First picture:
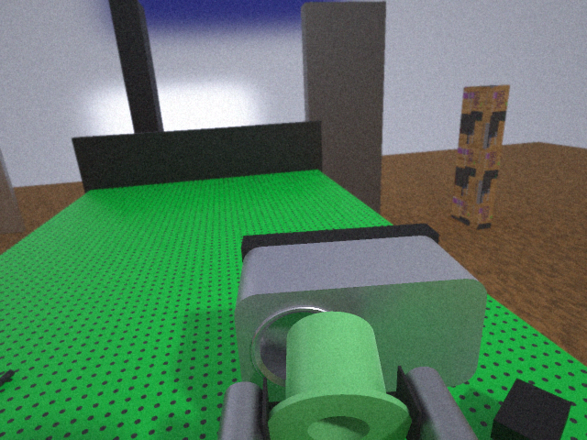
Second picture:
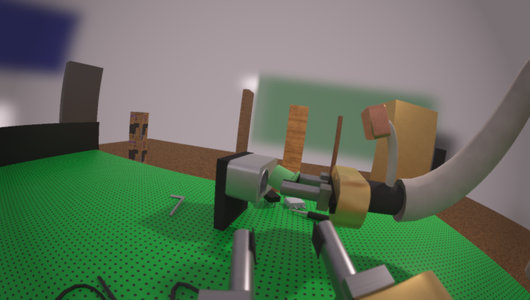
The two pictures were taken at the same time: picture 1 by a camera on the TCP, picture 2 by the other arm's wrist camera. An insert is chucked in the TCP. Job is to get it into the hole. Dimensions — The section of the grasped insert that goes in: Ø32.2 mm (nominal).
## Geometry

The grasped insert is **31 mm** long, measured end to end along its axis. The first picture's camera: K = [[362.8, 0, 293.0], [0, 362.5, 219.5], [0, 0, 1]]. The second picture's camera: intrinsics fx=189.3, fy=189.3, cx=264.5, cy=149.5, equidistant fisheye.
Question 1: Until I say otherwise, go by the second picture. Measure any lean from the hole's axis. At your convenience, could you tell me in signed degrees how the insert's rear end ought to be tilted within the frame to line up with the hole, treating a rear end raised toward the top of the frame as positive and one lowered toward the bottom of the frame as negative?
+18.6°

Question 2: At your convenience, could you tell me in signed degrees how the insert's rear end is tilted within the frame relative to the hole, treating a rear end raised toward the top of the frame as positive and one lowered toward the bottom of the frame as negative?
-18.6°

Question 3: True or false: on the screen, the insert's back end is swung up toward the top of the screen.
False

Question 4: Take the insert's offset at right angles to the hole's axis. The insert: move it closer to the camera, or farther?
Closer

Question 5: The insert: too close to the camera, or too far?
Too far

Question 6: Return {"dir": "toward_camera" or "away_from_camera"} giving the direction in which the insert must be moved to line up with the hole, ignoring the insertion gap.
{"dir": "toward_camera"}

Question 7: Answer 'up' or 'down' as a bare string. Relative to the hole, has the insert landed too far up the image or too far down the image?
up

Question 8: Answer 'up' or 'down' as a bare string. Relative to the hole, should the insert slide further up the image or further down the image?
down

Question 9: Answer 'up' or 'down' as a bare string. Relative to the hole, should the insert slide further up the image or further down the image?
down
